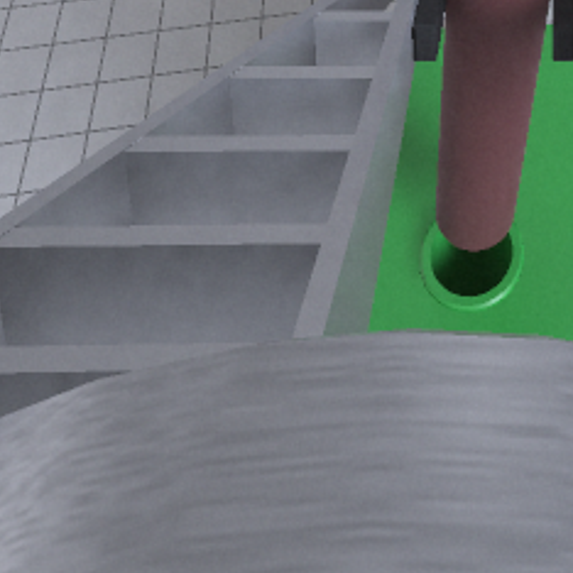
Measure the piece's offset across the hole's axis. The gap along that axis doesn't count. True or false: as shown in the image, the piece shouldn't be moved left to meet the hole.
False

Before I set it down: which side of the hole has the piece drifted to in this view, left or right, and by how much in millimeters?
Right, 1 millimeter

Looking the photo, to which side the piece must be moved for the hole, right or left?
Left

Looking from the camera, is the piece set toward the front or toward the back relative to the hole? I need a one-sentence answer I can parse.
It is set toward the back.

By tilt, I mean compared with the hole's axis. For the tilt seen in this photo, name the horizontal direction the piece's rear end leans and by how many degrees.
Right, 5°
